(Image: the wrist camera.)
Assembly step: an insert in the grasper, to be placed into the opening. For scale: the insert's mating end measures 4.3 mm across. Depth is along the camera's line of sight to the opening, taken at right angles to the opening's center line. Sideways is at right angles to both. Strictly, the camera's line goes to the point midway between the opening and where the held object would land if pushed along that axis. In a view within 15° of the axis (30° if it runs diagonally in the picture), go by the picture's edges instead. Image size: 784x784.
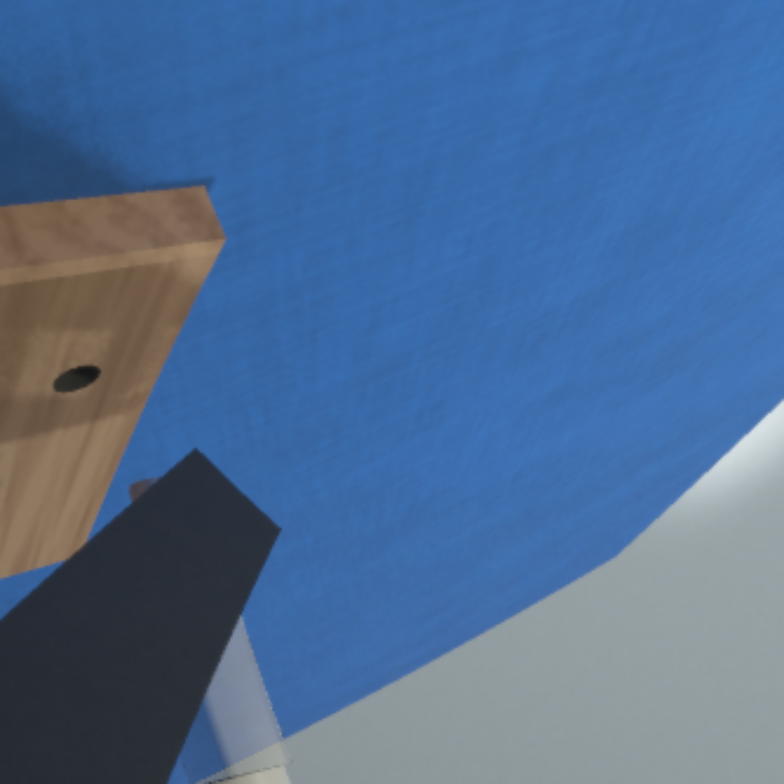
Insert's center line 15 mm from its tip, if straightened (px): [226, 640]
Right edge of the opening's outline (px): [100, 370]

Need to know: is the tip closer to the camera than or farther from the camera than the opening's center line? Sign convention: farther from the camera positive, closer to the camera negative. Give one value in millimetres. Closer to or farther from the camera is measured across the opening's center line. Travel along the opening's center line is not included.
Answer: 1.6

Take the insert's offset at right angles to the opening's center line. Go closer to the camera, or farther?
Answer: Closer.
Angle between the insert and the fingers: 55°
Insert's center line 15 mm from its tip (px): [196, 652]
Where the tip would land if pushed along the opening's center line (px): [105, 375]
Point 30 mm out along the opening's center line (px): [221, 695]
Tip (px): [150, 484]

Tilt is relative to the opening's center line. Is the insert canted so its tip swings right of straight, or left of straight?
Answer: Right

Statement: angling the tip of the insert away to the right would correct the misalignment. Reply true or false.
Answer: false
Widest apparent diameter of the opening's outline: 51 px
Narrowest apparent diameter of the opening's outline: 22 px
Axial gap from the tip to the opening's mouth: 10.9 mm
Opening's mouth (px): [76, 379]
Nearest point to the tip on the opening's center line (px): [121, 489]
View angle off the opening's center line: 66°
